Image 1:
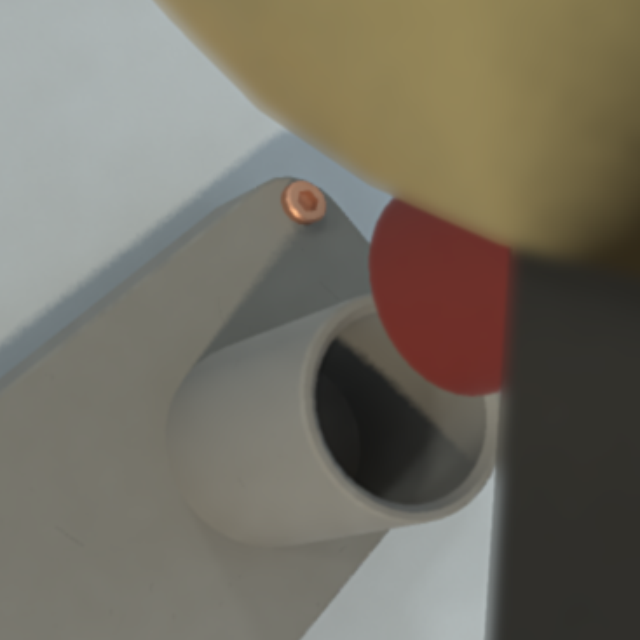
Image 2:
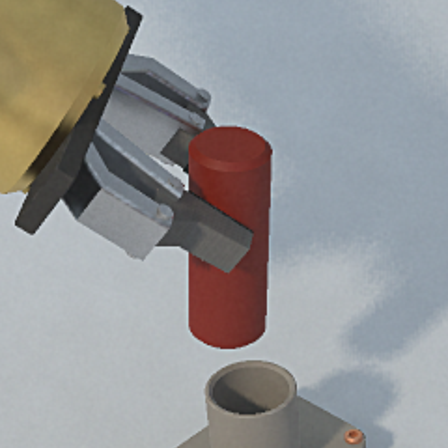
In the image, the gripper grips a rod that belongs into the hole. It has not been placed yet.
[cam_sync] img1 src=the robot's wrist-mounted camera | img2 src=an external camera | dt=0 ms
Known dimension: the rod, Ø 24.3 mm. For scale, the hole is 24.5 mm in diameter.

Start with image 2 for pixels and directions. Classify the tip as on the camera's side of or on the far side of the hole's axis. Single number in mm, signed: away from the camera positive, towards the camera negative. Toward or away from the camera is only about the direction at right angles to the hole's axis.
10

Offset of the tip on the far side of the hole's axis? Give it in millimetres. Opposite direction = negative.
10

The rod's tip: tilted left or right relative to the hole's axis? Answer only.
Left

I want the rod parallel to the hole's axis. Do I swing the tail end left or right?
Left

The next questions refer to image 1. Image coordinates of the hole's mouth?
[411, 405]

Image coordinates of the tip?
[447, 292]

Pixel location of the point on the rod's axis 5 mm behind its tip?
[479, 283]

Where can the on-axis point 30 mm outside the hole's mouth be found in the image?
[578, 360]

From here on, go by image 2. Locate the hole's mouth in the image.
[250, 387]

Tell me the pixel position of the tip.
[227, 329]

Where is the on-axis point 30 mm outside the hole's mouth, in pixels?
[244, 312]

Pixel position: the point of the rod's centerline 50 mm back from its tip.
[229, 196]

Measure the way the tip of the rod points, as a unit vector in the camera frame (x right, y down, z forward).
[-0.12, 0.76, 0.63]

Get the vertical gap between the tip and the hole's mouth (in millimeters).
16 mm

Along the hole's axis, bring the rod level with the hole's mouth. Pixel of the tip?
[231, 369]

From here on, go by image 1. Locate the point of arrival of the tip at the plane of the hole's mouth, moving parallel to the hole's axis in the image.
[364, 322]

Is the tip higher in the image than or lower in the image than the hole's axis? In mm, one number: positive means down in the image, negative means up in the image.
-11

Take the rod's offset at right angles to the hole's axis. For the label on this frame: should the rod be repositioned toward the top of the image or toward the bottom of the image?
Bottom
